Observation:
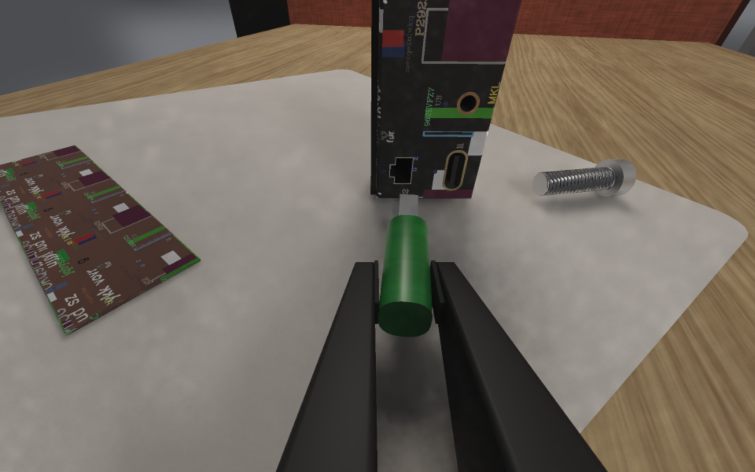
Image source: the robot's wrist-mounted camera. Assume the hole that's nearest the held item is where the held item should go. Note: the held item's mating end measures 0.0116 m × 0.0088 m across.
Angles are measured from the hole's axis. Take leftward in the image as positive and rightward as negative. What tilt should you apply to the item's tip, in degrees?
6°
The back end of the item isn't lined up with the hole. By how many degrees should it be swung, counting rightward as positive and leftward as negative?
+6°
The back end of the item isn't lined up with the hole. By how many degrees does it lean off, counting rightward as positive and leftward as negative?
-6°
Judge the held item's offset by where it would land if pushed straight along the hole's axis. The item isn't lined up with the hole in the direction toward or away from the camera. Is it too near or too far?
Too far
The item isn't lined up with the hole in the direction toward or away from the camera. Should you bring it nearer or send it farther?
Nearer
